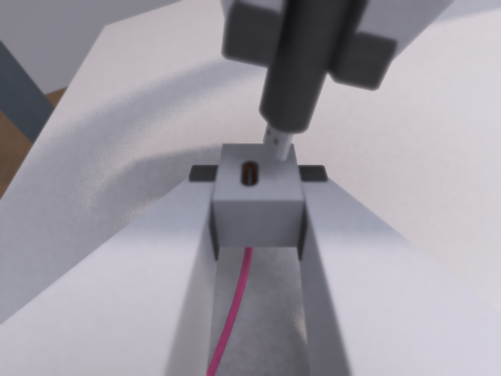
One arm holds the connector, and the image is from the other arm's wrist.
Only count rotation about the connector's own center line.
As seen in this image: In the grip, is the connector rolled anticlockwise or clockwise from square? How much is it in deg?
anticlockwise, 23°

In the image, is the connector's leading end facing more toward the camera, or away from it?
away
